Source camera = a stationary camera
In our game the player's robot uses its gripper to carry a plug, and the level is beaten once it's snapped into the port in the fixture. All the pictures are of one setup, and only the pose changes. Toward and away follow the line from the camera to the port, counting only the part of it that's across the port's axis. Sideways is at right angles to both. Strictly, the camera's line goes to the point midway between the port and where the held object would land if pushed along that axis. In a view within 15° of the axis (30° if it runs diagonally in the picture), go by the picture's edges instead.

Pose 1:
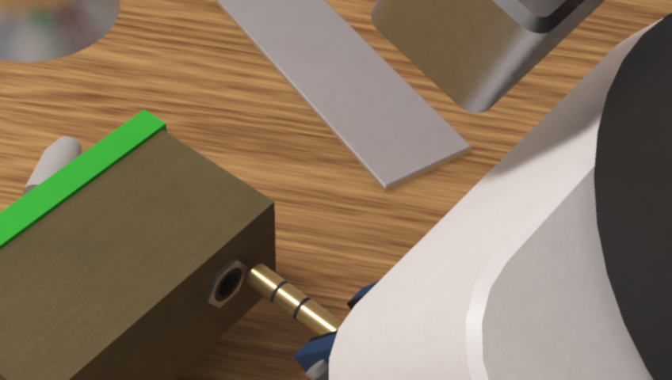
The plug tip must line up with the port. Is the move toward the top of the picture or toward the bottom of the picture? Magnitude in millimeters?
Down, 6.0 mm
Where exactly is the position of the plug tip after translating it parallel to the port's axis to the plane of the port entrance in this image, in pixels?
(249, 269)
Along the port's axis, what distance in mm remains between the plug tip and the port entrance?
1.1 mm

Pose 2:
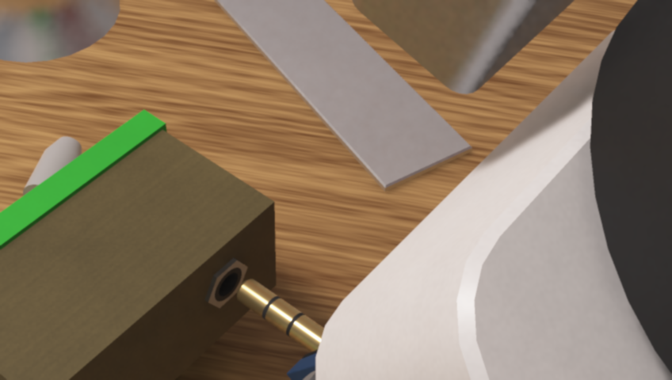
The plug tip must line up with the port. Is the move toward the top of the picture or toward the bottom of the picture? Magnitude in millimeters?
Down, 1.4 mm
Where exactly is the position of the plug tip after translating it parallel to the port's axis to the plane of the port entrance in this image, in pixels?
(227, 277)
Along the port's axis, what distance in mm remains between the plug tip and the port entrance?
5.2 mm
